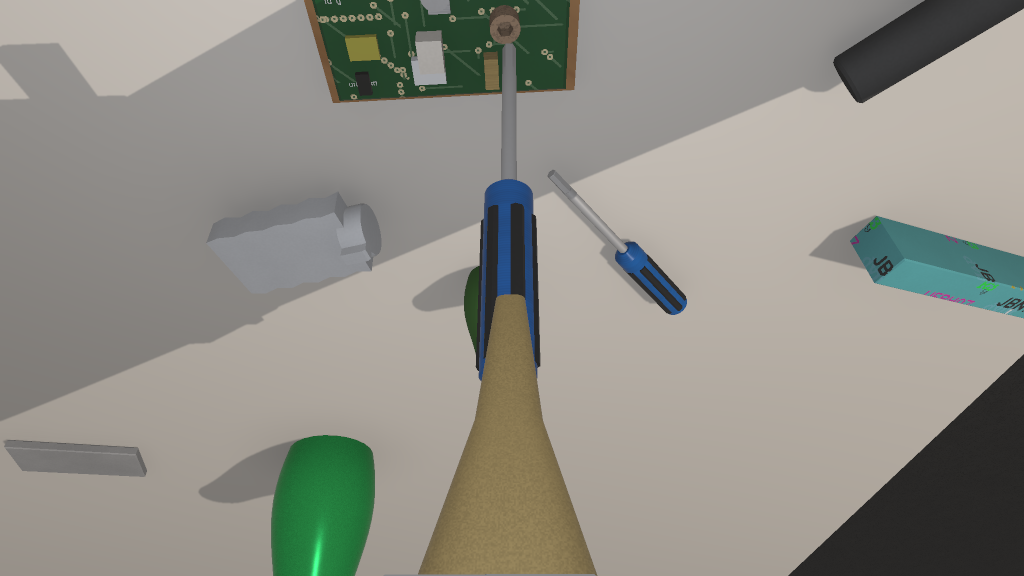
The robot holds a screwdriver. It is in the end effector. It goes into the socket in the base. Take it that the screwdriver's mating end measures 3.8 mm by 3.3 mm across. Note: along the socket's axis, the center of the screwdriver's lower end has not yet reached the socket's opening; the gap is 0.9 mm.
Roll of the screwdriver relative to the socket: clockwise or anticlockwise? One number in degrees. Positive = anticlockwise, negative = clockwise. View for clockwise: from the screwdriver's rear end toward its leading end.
0

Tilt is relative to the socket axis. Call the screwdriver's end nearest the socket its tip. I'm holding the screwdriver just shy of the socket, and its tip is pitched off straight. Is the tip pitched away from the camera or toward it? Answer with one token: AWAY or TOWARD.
TOWARD

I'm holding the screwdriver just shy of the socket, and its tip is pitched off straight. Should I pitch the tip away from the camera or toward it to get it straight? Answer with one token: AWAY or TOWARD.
AWAY

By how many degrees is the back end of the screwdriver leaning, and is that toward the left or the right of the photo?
4°, toward the left.

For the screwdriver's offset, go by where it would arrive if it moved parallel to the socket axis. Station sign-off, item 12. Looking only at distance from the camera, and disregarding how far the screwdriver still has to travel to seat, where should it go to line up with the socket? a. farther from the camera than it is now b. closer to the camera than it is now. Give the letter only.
b

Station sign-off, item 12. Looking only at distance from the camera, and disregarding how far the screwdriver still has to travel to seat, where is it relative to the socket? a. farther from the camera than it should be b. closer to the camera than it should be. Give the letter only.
a
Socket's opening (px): (505, 29)
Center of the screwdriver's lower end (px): (509, 48)
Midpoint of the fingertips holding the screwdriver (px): (512, 326)
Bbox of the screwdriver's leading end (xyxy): [502, 42, 515, 53]
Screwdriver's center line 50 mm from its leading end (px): (508, 181)
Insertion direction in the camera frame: [-0.06, -0.76, 0.64]
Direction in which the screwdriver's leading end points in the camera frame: [0.00, -0.84, 0.54]
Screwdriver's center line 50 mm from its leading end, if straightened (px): (521, 160)
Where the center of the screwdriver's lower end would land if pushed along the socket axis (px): (509, 46)
